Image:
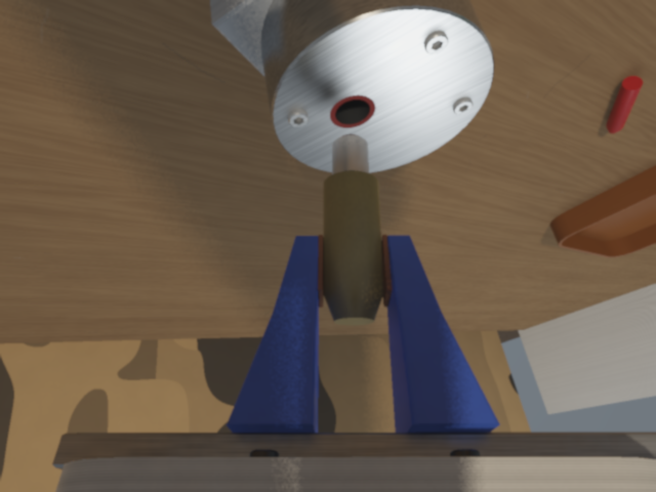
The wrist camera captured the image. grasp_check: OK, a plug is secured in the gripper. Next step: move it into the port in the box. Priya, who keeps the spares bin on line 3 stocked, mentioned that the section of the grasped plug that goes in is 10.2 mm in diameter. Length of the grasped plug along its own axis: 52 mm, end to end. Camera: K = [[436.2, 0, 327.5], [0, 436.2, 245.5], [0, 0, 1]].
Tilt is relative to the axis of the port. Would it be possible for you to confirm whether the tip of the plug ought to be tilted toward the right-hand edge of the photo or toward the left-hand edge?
It ought to be tilted toward the left-hand edge.
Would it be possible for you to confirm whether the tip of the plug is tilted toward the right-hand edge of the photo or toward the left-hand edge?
It is tilted toward the right-hand edge.
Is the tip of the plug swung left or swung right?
It's swung right.
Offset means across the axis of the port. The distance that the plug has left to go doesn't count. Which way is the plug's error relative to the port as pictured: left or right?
Left
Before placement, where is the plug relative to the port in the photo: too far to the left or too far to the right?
It's too far to the left.
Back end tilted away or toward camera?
away
